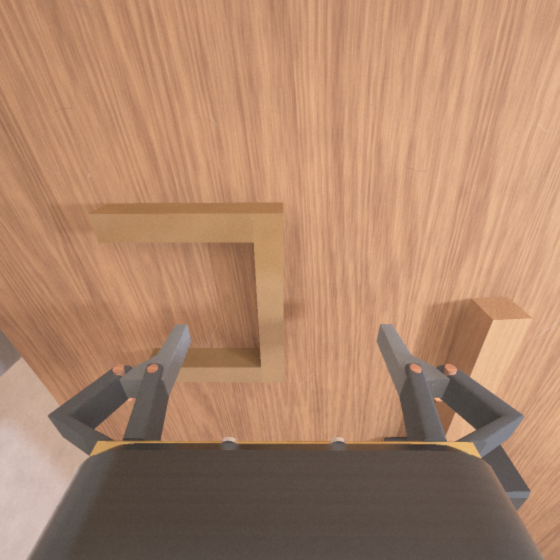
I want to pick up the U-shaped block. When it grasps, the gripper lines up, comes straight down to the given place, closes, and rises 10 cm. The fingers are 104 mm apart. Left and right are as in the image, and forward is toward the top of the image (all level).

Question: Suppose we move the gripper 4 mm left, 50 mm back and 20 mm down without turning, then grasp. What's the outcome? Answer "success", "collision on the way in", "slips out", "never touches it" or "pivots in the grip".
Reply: collision on the way in

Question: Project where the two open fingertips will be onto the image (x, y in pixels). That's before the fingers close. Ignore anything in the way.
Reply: (204, 367) and (351, 367)
